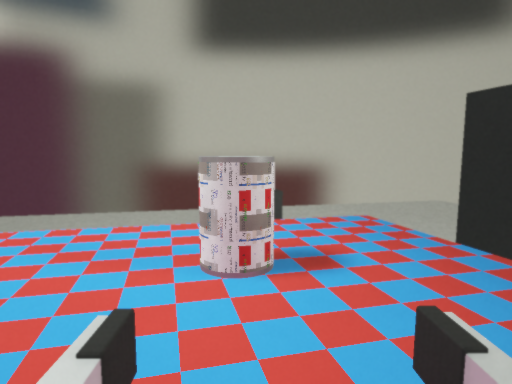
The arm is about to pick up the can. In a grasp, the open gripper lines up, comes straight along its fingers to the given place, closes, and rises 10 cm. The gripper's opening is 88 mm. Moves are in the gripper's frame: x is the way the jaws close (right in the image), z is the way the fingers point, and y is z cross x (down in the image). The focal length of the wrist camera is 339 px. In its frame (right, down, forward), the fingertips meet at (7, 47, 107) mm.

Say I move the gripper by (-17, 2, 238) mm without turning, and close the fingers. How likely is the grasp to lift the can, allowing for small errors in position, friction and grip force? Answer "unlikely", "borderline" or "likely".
likely

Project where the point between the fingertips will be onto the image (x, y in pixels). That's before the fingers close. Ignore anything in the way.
(238, 213)
